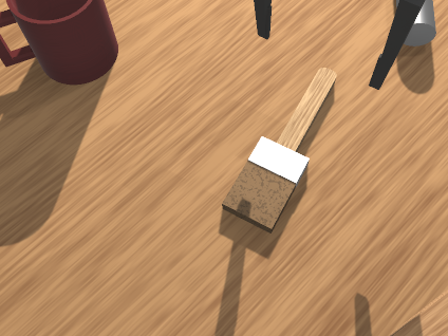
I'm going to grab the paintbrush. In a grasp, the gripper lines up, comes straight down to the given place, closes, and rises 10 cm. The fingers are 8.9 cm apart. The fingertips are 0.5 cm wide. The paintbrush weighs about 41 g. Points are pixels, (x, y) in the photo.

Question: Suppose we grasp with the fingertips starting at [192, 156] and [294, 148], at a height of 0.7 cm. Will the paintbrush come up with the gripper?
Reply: No
